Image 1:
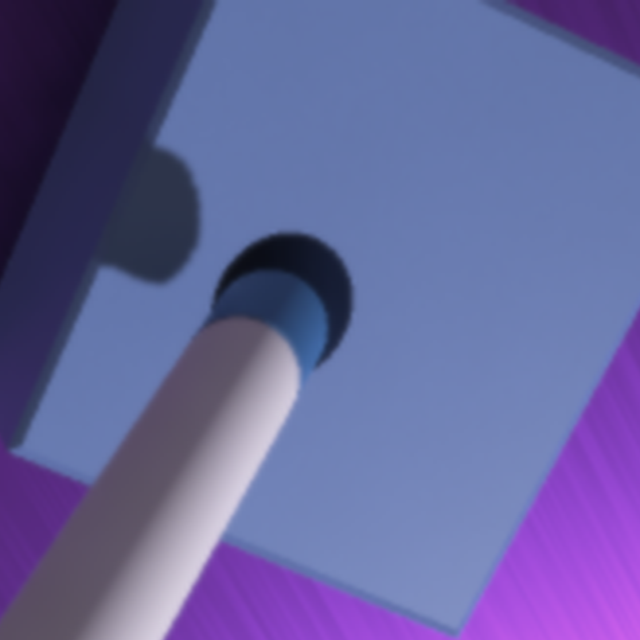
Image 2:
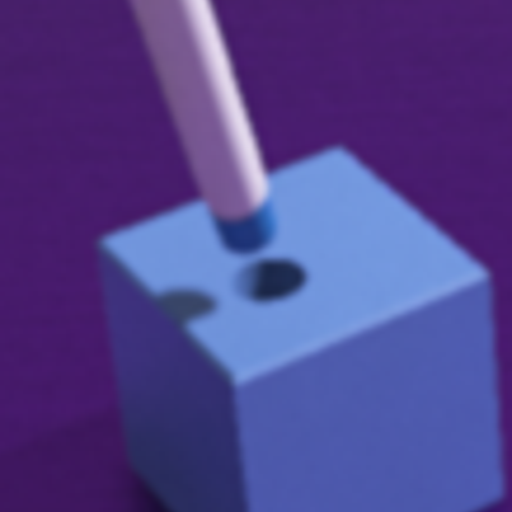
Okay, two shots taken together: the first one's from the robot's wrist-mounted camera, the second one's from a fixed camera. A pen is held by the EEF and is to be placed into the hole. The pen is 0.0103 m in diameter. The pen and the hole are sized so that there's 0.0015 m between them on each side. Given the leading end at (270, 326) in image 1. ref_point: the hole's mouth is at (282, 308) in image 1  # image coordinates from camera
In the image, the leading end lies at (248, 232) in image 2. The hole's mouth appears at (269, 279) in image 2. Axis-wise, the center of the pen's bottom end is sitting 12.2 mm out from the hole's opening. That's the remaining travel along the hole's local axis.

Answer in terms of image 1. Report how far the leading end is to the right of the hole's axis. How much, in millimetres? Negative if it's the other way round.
-4
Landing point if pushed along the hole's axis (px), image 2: (255, 290)
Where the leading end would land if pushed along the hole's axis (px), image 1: (243, 307)
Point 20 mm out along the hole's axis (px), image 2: (258, 184)

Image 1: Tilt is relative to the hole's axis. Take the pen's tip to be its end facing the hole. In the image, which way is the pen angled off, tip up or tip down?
Tip up

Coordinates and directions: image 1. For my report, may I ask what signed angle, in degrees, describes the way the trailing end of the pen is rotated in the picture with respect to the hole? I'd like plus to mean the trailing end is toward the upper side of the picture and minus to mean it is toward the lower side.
-11.7°
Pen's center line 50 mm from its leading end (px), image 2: (193, 70)

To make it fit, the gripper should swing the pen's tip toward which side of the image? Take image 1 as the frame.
Left

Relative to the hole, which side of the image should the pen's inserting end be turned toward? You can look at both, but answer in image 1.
Left

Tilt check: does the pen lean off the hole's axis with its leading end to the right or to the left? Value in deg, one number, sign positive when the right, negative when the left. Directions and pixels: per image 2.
6.4

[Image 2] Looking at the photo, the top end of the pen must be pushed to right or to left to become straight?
right
